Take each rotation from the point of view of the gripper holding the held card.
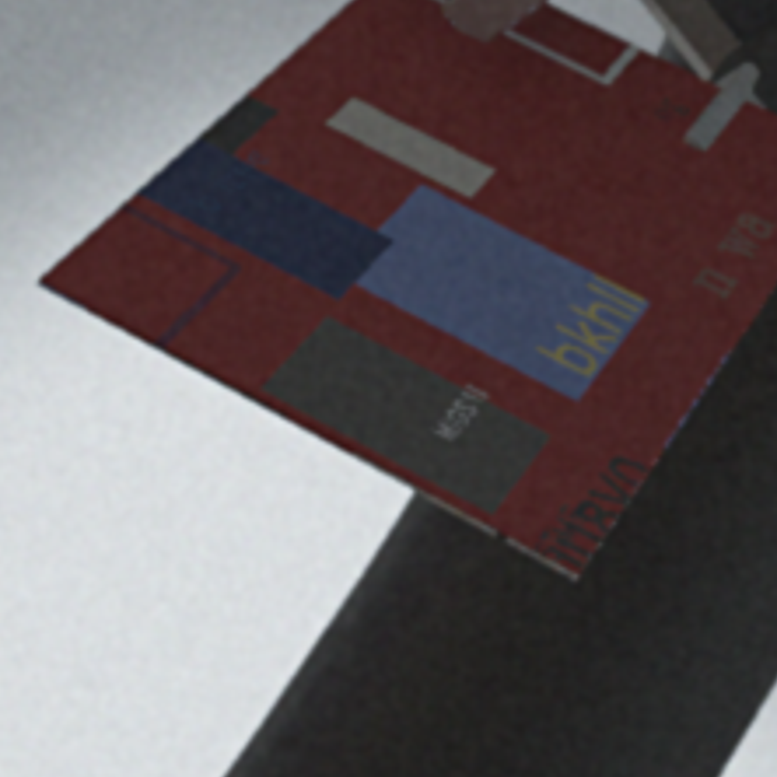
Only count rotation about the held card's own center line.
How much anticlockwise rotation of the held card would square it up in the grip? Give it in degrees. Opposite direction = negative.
28
